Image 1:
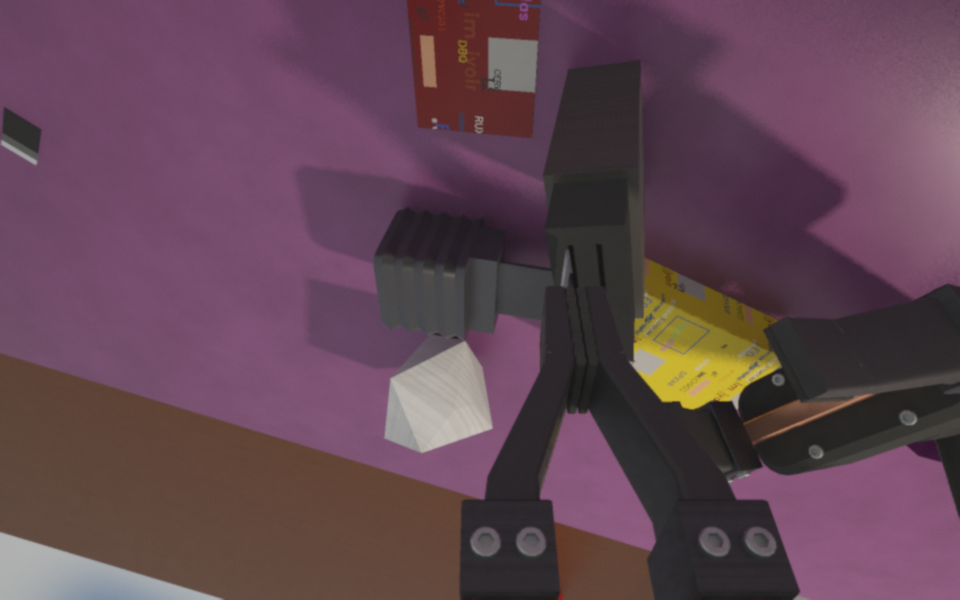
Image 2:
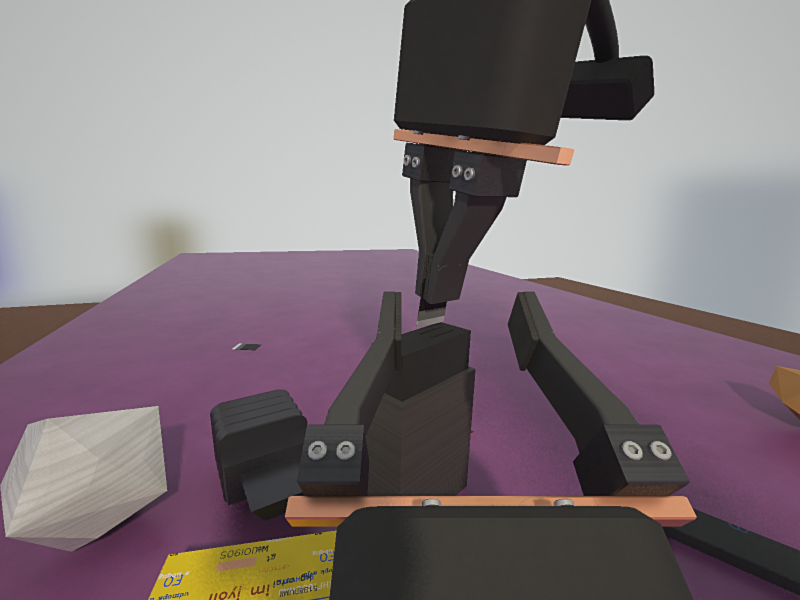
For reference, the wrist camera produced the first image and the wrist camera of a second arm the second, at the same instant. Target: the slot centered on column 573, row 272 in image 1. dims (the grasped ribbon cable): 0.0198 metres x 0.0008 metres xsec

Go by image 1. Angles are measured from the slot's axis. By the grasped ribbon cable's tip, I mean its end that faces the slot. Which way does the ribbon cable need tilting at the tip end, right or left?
Right
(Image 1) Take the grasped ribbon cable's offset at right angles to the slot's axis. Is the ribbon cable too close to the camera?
Yes.
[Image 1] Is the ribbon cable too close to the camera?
Yes.
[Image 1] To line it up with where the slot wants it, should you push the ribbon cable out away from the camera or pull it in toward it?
Push out
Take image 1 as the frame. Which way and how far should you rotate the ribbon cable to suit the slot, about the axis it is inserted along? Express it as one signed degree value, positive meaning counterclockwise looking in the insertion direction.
+13°
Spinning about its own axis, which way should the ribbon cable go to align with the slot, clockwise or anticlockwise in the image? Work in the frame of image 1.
It should go anticlockwise.
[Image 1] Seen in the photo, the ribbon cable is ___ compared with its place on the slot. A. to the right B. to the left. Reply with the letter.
B
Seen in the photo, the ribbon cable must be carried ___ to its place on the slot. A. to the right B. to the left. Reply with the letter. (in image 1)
A
